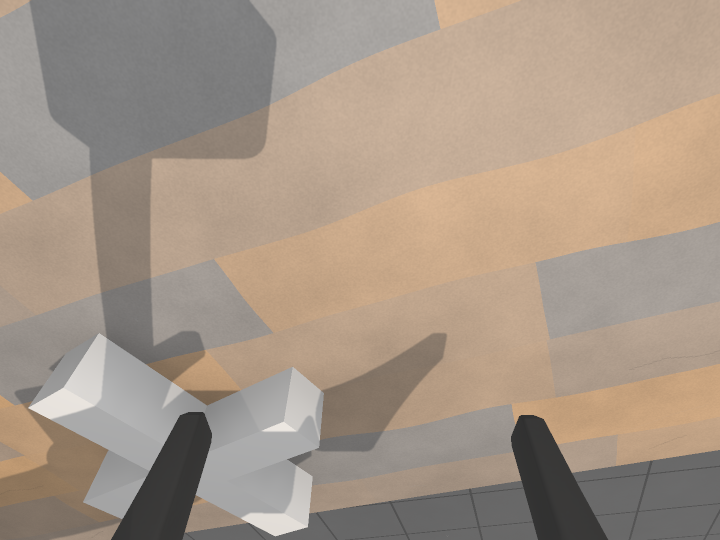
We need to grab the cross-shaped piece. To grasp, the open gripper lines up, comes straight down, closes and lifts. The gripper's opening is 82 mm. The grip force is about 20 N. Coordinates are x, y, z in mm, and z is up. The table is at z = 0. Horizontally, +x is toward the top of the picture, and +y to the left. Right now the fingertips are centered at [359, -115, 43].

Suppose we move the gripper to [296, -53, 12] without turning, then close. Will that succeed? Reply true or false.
true

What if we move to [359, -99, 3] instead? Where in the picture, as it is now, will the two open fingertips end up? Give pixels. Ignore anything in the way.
[197, 316] and [438, 318]

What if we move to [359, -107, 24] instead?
[201, 367] and [472, 369]
